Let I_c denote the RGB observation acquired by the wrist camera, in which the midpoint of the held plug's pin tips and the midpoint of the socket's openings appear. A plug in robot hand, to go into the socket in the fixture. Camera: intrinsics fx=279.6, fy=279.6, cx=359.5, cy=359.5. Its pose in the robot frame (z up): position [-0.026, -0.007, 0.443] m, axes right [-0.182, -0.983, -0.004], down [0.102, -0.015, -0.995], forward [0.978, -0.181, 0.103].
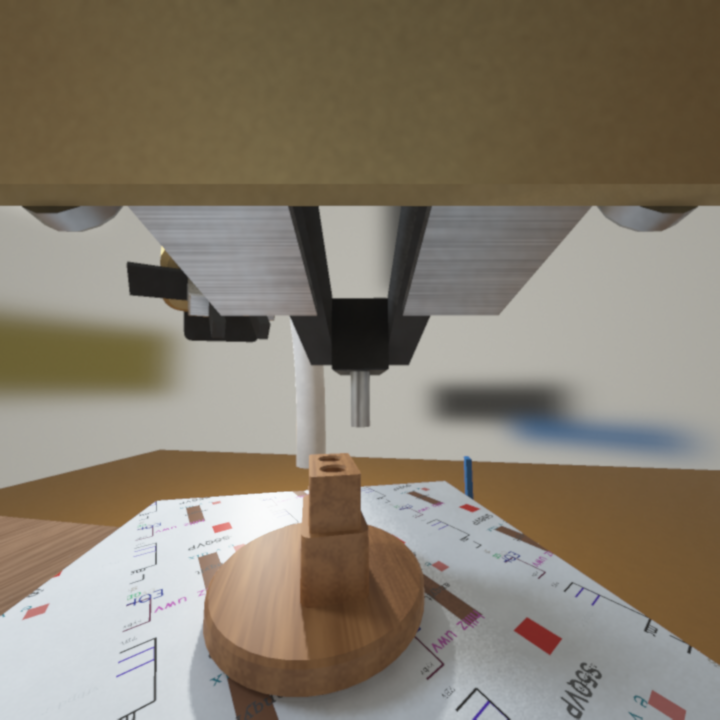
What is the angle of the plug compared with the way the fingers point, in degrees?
73.2°
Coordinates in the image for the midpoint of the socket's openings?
(332, 463)
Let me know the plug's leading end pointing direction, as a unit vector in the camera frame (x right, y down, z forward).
[0.00, 0.99, -0.10]
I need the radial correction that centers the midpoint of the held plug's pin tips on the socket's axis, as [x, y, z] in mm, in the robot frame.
[16.7, 6.0, 0.0]
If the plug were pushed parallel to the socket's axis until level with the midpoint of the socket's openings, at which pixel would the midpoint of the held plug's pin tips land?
(360, 478)
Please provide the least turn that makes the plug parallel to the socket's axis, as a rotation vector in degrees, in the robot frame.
[0, 0, 0]
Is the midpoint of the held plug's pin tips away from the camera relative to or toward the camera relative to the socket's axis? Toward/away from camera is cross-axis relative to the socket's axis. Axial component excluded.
toward
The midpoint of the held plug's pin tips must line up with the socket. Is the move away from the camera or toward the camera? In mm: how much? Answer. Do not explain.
away, 15.8 mm
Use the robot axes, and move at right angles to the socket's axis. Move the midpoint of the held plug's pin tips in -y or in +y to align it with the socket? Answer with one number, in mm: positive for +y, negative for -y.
6.0
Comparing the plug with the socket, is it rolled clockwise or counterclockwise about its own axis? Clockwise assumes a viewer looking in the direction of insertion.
clockwise
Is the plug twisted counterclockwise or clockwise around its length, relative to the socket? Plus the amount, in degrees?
clockwise, 10.5°
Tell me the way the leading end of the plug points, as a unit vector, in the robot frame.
[0.00, 0.00, -1.00]
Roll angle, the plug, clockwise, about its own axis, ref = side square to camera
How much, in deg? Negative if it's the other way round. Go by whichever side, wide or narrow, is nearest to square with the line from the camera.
0.0
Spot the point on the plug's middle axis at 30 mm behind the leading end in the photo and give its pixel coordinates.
(359, 312)
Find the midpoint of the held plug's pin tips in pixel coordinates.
(360, 423)
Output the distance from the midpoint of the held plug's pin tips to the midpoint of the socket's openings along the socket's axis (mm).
14.1 mm
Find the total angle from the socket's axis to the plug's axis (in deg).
0.0°
